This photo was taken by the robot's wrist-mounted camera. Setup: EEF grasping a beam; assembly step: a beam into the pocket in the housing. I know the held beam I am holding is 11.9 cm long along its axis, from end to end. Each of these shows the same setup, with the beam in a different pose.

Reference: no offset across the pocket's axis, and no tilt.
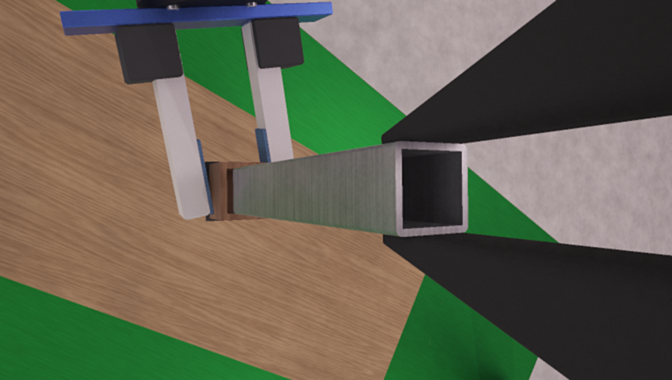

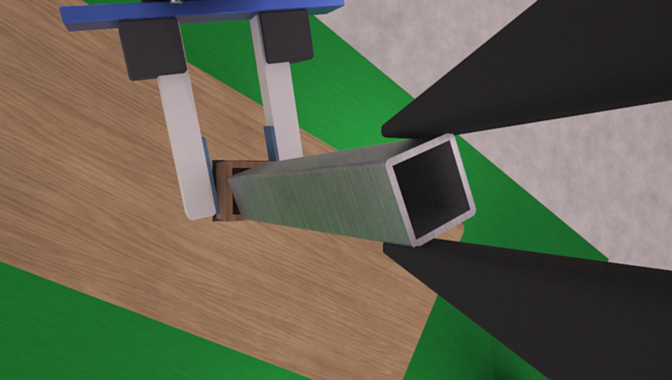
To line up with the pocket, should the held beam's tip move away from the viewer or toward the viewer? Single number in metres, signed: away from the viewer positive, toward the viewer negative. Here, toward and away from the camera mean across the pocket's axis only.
0.0001

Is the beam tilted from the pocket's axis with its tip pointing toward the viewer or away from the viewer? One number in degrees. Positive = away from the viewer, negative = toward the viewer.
-3.1
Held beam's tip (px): (255, 190)
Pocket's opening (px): (255, 190)

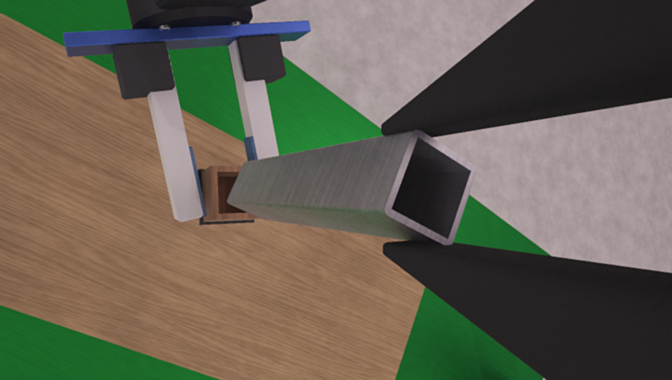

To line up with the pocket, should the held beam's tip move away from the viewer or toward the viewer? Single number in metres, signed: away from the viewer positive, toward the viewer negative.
0.0009
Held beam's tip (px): (255, 191)
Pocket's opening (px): (238, 192)

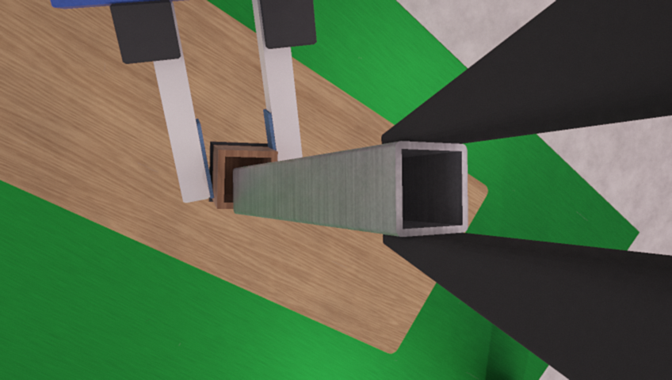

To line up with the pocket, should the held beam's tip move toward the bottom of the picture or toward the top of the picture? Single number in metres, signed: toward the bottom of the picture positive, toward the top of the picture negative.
-0.0045

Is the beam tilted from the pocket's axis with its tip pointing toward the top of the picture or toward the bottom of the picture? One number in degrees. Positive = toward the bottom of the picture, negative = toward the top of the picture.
10.4
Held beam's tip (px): (255, 190)
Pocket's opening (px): (247, 179)

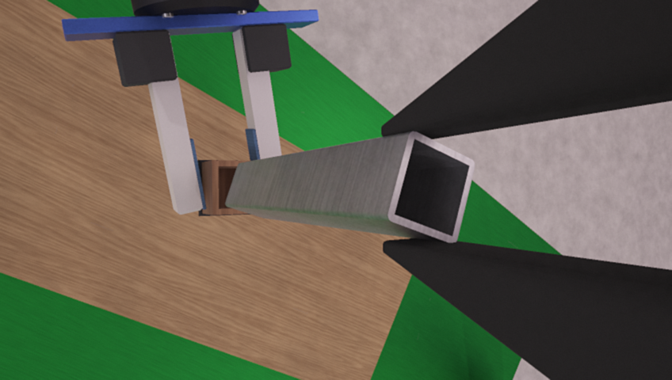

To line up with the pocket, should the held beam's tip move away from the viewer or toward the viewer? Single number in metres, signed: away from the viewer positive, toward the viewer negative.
0.0018

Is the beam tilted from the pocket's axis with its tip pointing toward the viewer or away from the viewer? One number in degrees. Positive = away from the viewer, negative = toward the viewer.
0.0
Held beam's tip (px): (252, 190)
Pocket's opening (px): (239, 187)

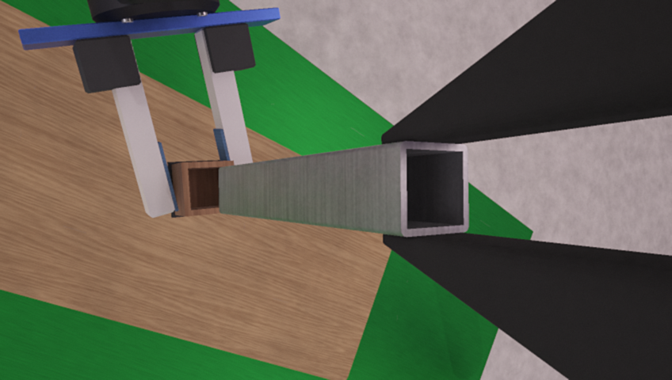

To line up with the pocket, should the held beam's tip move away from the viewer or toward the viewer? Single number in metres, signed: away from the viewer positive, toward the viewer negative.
-0.0030

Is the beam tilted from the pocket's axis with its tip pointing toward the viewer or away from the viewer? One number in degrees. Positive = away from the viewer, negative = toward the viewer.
0.0
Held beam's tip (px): (241, 190)
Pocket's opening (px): (210, 187)

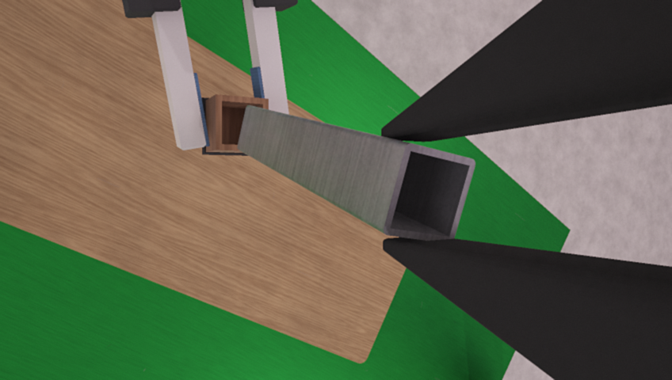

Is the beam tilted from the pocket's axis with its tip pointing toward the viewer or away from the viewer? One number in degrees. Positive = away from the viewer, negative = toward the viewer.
4.6
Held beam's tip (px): (263, 132)
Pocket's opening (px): (243, 123)

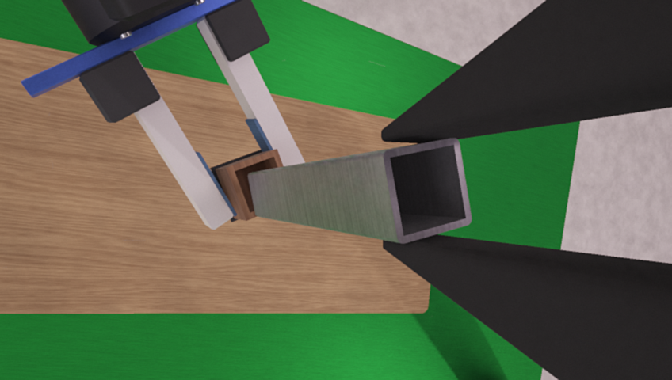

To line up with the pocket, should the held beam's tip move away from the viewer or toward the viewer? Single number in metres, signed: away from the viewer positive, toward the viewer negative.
-0.0014

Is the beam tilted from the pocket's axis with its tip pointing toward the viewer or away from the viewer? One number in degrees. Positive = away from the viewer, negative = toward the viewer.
4.1
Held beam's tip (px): (273, 191)
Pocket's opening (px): (262, 184)
